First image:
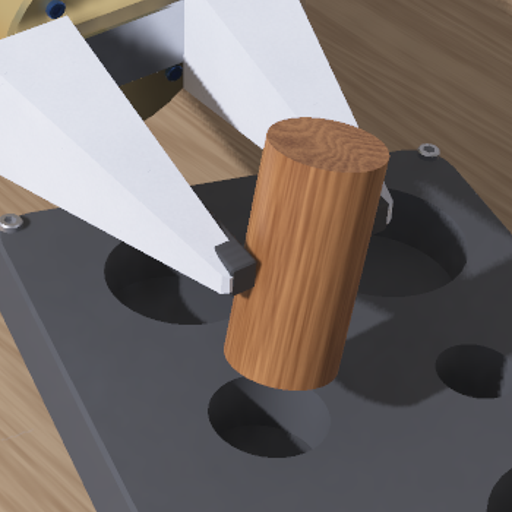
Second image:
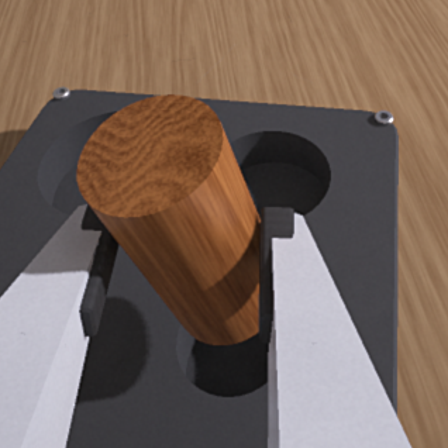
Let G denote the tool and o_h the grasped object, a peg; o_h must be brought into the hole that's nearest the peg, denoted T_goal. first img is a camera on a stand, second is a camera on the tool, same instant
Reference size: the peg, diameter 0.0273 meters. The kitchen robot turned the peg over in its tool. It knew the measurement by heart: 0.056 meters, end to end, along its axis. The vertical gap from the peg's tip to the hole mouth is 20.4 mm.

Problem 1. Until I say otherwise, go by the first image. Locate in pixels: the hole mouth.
(269, 415)
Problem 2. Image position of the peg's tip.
(281, 358)
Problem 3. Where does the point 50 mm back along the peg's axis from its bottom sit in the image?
(322, 168)
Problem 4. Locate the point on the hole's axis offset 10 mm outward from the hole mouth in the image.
(273, 384)
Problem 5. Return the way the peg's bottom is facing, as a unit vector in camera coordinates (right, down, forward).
[-0.14, 0.85, 0.50]
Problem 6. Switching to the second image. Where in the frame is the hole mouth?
(232, 337)
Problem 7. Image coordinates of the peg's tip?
(228, 288)
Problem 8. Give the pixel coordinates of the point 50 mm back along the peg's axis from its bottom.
(160, 169)
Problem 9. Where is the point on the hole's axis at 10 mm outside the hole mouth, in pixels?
(228, 318)
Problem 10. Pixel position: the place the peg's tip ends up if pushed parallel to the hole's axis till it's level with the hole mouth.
(235, 329)
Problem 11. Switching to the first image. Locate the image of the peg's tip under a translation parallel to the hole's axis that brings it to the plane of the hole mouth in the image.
(271, 422)
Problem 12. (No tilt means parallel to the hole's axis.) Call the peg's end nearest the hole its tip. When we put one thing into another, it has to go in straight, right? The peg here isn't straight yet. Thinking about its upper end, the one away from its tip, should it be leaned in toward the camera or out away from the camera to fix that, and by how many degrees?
In toward the camera, 9 degrees.
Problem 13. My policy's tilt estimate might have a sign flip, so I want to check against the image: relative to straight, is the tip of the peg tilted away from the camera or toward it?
The tip is tilted toward the camera.
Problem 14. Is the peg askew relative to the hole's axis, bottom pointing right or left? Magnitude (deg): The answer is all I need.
Left, 3°
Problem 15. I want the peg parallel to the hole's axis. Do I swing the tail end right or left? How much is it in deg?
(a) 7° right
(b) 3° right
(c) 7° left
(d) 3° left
d
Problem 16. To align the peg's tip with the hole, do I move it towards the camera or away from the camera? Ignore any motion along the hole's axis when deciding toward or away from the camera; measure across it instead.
Away
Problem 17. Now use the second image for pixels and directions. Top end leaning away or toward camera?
toward
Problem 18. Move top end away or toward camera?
away
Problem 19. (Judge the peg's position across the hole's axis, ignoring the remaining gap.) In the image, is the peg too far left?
No
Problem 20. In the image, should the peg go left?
Yes
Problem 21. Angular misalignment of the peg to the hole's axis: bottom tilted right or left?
Right
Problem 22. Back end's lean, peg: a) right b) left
b
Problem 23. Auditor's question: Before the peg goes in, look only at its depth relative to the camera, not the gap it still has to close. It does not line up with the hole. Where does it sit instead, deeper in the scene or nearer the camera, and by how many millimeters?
Deeper in the scene, 2.1 mm
